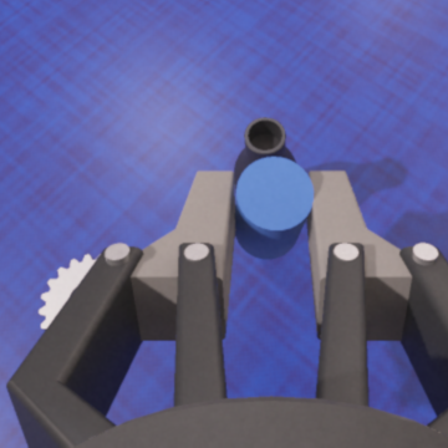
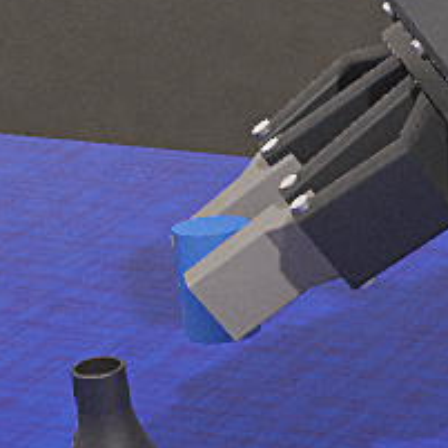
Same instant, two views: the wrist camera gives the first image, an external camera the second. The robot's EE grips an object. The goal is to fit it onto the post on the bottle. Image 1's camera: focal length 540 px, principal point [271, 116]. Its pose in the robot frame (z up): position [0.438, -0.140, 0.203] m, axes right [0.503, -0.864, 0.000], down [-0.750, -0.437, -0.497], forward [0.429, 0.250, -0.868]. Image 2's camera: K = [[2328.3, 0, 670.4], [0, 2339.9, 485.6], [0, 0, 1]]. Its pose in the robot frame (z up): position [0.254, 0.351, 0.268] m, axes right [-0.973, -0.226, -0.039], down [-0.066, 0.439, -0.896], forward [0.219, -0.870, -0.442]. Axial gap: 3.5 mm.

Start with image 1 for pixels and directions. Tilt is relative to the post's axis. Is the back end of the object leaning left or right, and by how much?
Right, 5°

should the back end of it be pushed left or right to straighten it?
left

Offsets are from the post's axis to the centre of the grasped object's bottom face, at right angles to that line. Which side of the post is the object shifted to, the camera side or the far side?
The camera side, 30 mm.

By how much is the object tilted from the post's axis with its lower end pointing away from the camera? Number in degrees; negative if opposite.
1

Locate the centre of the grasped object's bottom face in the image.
[266, 226]

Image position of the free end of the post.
[265, 135]

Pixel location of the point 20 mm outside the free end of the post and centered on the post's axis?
[264, 100]

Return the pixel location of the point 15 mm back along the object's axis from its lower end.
[271, 208]

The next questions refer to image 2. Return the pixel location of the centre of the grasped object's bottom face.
[223, 332]

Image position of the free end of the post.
[97, 366]

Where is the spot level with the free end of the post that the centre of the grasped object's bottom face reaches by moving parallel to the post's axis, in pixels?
[225, 346]

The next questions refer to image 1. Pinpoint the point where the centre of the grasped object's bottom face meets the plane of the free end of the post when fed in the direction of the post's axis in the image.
[266, 231]
